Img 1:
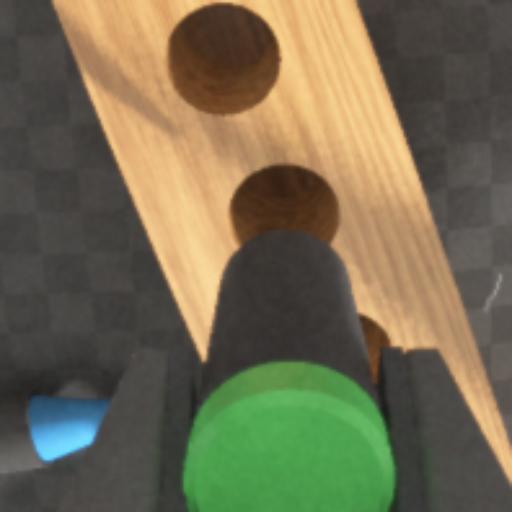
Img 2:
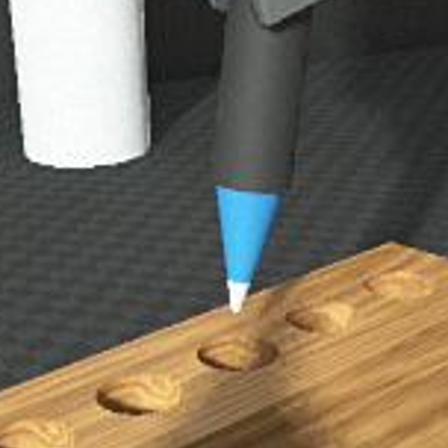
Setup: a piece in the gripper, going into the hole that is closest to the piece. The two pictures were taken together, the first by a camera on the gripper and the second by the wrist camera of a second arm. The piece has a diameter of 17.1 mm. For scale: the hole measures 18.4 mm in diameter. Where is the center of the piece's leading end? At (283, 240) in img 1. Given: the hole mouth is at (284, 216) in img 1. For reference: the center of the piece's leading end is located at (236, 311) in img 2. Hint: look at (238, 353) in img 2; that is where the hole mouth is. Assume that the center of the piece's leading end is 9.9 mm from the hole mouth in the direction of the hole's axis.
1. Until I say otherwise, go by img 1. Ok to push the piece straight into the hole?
No. Tilt the piece's back end 8 degrees further from the camera, pivoting on its leading end. Then guide it straight in.
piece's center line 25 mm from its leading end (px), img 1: (284, 285)
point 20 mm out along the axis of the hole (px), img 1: (286, 265)
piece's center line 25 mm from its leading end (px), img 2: (248, 199)
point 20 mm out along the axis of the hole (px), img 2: (236, 268)
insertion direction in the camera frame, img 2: [0.04, 0.93, 0.37]
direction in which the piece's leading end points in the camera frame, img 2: [-0.09, 0.95, 0.30]
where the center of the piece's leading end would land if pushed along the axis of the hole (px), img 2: (236, 352)
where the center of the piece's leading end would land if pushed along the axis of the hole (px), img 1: (282, 217)
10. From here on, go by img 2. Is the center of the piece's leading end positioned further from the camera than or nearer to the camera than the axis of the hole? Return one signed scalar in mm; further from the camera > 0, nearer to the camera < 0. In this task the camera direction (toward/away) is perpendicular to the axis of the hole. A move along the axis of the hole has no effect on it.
0
